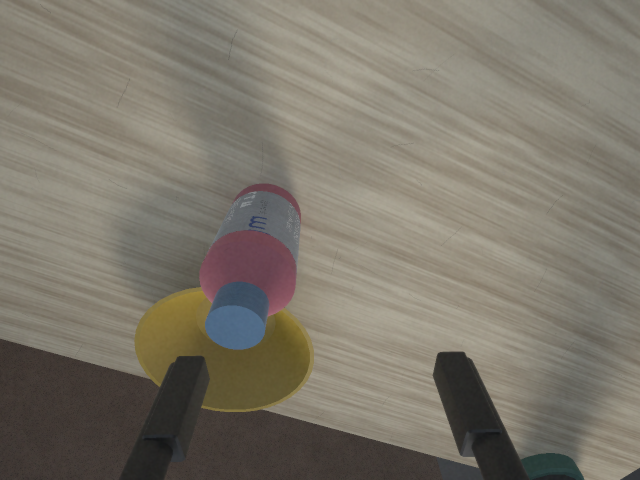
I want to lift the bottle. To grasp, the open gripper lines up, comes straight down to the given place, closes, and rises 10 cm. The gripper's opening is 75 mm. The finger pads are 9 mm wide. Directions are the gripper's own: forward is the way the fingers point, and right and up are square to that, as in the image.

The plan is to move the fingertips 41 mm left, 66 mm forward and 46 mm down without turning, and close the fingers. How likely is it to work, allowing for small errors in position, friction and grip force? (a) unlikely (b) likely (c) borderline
a

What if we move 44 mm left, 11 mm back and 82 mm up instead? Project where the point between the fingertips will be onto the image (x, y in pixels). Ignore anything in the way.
(83, 117)

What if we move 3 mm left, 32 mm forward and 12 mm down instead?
(313, 324)

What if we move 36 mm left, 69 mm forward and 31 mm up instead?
(240, 199)

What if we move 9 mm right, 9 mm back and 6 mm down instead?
(348, 400)
